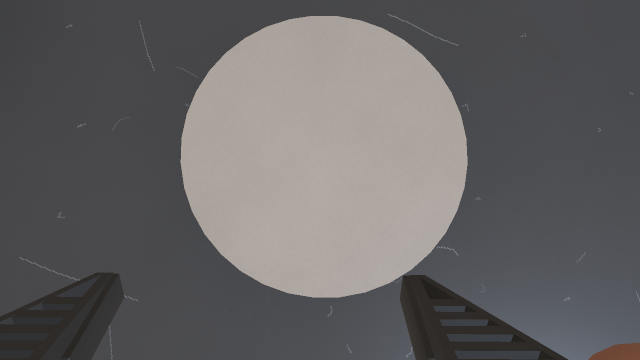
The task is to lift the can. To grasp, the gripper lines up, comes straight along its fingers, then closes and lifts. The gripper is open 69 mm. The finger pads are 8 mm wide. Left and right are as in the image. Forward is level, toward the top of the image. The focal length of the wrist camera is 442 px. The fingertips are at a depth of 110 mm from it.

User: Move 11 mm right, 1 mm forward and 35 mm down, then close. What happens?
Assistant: A finger catches its edge, and pushes it aside.

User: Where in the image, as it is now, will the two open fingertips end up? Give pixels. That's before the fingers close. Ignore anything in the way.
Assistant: (200, 269) and (411, 271)

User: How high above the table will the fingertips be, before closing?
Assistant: 15 mm
